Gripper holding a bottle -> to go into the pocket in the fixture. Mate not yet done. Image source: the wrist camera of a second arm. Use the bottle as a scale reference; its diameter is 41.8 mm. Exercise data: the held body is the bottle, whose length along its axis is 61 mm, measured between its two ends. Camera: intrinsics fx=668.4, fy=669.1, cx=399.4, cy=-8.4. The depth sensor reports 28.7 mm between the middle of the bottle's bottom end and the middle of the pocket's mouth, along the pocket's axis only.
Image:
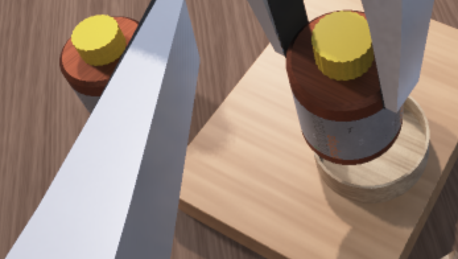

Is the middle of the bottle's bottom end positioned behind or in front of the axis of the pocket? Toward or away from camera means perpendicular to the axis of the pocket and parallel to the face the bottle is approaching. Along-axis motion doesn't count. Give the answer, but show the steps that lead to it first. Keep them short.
Lower end at (351, 118), pocket at (370, 132)
Gap along the axis ≈ 28.7 mm
Pushed straight in, it lands at (356, 152)
Its miss has a component of 17.8 px toward the viewer
Scale that way ≈ 2.01 px/mm
Offset = 17.8 / 2.01 = 8.9 mm
Answer: in front
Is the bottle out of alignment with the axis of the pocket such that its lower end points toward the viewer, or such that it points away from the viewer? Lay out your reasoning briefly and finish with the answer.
If it were straight, the bottle would be seen about 31° from end-on
It's seen about 27° from end-on
Its top leans 31 - 27 = 4° toward the viewer, so its lower end points away from the viewer
Answer: away
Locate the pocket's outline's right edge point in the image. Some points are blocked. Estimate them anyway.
(425, 125)
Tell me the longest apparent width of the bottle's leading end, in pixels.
92
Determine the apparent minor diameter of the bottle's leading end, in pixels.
83
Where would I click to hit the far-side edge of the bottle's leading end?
(347, 78)
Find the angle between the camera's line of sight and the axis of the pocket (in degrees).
30
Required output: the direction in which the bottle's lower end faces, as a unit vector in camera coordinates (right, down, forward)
[0.00, 0.61, 0.79]
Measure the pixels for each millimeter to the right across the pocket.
2.2
